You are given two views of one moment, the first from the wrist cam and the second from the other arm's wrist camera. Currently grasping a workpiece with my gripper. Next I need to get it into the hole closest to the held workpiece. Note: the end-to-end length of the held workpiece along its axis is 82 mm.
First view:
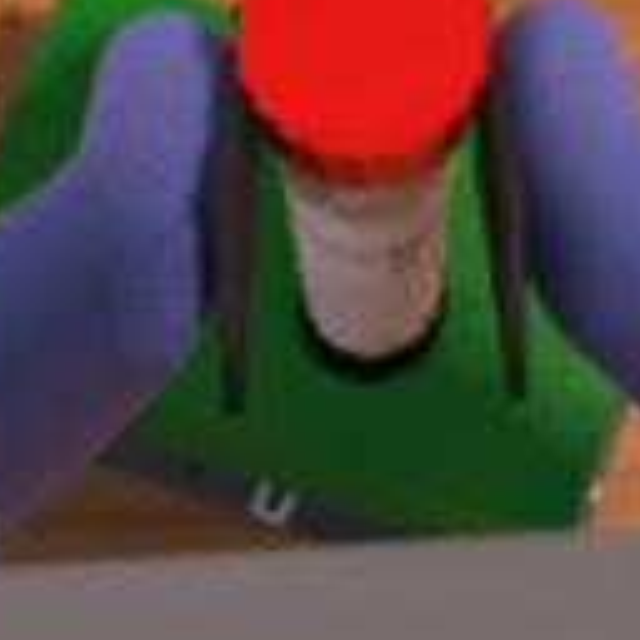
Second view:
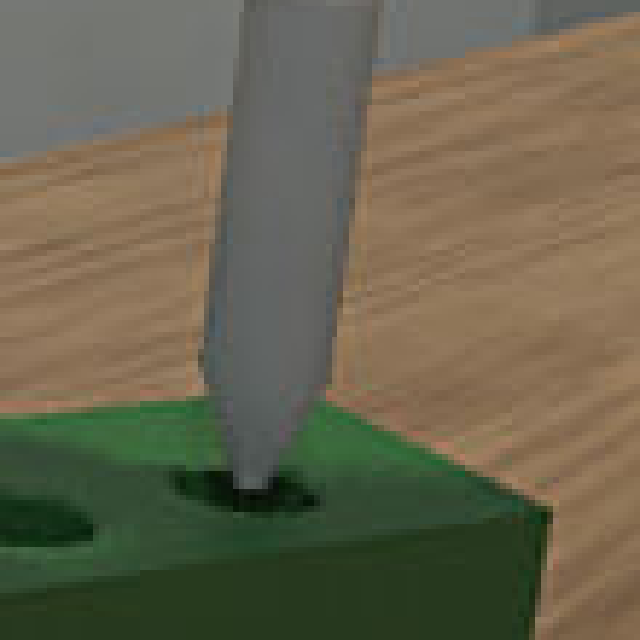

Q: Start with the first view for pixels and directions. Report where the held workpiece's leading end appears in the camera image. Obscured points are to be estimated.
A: [373, 308]
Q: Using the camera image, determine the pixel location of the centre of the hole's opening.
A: [371, 308]
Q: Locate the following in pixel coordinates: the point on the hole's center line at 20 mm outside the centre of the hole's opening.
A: [369, 262]
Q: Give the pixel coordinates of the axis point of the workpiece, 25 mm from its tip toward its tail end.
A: [370, 250]
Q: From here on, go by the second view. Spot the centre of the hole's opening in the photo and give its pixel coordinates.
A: [247, 485]
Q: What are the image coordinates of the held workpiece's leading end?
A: [249, 483]
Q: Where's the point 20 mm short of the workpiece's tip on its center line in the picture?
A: [281, 246]
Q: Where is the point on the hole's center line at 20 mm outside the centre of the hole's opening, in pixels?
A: [279, 248]
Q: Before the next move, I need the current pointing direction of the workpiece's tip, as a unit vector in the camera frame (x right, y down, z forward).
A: [-0.13, 0.96, 0.25]
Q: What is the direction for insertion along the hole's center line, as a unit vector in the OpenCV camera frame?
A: [-0.13, 0.96, 0.25]
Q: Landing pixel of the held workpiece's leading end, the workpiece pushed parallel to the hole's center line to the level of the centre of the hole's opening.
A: [249, 485]
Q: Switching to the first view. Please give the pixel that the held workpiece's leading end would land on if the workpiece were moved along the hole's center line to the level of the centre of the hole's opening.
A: [373, 308]
